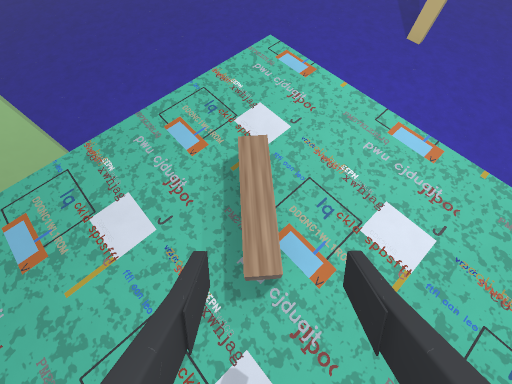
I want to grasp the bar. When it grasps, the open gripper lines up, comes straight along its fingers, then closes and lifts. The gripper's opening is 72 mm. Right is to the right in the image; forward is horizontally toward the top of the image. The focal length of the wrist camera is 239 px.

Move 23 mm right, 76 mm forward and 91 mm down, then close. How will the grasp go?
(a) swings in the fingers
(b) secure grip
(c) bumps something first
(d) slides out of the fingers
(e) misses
c

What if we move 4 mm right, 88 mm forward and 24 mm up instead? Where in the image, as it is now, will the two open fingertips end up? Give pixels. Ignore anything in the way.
[220, 111] and [340, 110]

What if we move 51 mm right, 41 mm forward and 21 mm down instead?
[293, 210] and [399, 210]

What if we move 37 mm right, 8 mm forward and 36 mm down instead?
[274, 265] and [380, 264]

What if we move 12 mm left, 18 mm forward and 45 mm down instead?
[206, 252] and [304, 252]

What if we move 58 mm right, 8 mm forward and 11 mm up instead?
[320, 249] and [466, 248]

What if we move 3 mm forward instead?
[209, 262] and [343, 262]

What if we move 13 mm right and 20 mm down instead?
[236, 273] and [355, 273]

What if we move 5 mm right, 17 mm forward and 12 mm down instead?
[222, 242] and [341, 242]
